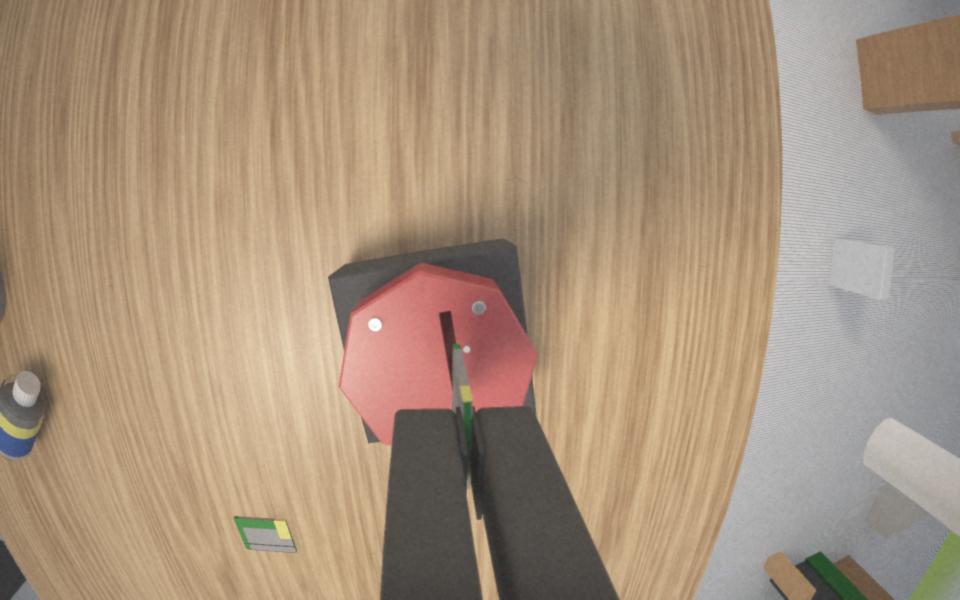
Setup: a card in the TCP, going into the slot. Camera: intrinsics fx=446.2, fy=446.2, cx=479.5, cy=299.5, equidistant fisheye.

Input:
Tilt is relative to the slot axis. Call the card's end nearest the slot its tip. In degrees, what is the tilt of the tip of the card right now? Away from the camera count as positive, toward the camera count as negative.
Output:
-3°

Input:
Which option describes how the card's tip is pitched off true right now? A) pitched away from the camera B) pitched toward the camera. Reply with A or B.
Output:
B

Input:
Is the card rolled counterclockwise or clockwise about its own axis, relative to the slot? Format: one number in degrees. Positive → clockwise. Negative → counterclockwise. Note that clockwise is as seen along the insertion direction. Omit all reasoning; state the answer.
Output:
+10

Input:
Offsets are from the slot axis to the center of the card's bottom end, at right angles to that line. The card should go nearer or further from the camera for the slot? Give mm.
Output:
Nearer, 5 mm.

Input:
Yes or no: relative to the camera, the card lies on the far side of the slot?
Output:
Yes
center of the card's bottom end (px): x=456, y=383
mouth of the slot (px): x=451, y=351
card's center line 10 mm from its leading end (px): x=458, y=400
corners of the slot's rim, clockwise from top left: x=438, y=312, x=450, y=310, x=463, y=388, x=452, y=390
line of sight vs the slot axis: 20°
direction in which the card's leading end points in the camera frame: [-0.12, -0.27, 0.95]
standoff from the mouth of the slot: 1.3 cm
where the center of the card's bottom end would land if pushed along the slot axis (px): x=454, y=366
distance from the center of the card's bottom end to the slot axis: 0.5 cm
